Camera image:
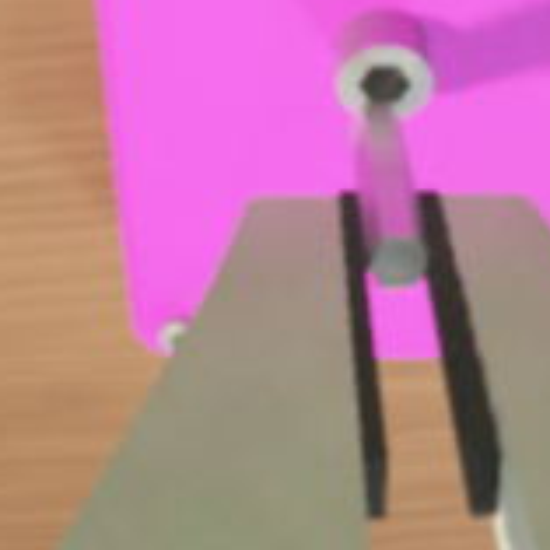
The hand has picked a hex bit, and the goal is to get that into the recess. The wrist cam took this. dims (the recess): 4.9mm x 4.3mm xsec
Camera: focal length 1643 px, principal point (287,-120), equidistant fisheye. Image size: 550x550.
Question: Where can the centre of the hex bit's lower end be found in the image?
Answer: (375,125)
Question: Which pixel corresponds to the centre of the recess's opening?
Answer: (384,84)
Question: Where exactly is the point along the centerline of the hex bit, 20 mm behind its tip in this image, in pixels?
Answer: (389,209)
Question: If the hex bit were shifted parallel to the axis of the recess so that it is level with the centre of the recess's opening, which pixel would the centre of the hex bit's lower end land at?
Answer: (374,106)
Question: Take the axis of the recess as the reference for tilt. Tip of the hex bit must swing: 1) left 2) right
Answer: 2
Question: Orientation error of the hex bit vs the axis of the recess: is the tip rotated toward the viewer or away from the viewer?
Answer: away
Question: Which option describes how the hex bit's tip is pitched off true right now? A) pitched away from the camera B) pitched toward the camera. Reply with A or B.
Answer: A
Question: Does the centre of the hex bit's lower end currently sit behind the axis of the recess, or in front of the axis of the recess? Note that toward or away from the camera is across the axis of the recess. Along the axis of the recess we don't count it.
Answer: behind
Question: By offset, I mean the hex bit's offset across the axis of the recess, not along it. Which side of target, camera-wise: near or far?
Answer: Far.
